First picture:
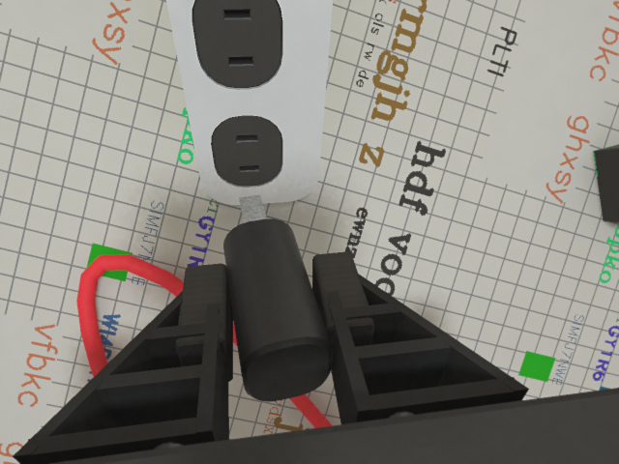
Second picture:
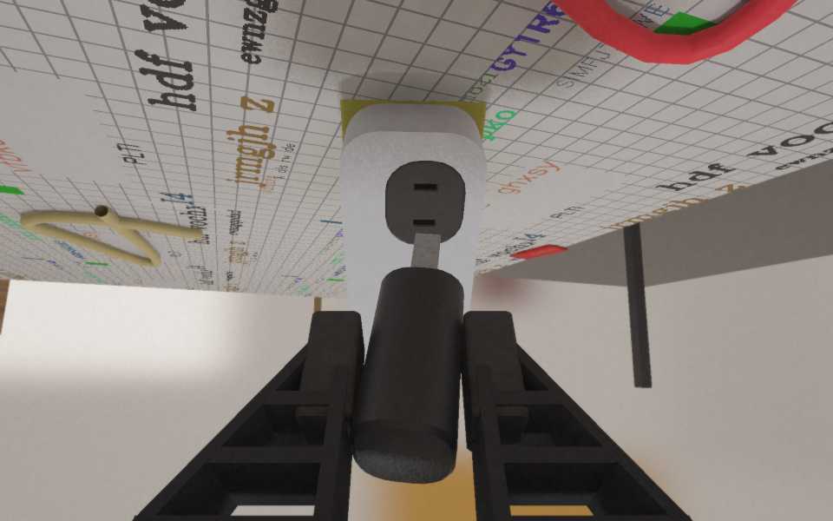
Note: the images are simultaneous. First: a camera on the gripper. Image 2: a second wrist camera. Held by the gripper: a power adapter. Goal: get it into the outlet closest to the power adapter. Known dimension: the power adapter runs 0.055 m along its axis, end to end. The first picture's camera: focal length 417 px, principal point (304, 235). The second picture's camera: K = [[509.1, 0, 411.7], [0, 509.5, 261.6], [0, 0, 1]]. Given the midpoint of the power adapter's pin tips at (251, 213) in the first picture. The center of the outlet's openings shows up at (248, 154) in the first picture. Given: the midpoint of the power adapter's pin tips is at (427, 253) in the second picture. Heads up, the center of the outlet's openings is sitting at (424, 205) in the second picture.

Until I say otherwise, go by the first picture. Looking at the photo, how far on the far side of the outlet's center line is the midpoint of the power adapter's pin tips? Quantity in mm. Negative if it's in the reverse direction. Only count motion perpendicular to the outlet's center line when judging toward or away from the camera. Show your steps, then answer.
The first picture: leading end at (251, 213), outlet at (248, 154)
The second picture: leading end at (427, 253), outlet at (424, 205)
Let g be the gap along the axis, d the offset away from the first picture's camera, and s the offset to the right in the first picture
s ≈ -0.1 mm
In the first picture it looks 18.0 mm out along the axis: 0.59 g + 0.81 d = 18.0
In the second picture it looks 12.5 mm out along the axis: 0.53 g - 0.85 d - 0.08 s = 12.5
Solving: g = 27.3 mm, d = 2.3 mm
Answer: 2.3
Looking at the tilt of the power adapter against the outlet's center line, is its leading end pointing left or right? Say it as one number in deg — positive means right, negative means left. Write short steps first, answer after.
Leading end at (251, 213)
50 mm back along its center line: (284, 354)
If it were straight, that would be at (260, 368)
The difference has a component of 23.8 px right
At about 4.5 px/mm, that's 23.8 / 4.5 = 5.3 mm
Its back end leans asin(5.3 / 50) = 6° that way, so its leading end points left
Answer: -6
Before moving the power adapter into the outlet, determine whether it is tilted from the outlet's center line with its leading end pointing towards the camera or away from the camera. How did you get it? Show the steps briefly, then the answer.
If it were straight, the power adapter would be seen about 44° from end-on
It's seen about 39° from end-on
Its back end leans 44 - 39 = 5° towards the camera, so its leading end points away from the camera
Answer: away
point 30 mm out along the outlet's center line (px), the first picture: (251, 214)
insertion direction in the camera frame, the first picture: [-0.13, -0.73, 0.67]
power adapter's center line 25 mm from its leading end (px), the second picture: (418, 328)
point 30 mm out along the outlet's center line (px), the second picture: (427, 267)
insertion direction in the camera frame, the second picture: [0.00, -0.62, 0.79]
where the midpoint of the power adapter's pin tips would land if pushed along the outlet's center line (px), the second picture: (425, 199)
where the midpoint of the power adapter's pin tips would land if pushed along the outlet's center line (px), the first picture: (248, 159)
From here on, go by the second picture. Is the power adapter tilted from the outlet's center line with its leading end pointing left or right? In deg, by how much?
7 degrees right
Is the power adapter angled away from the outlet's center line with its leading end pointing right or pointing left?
right
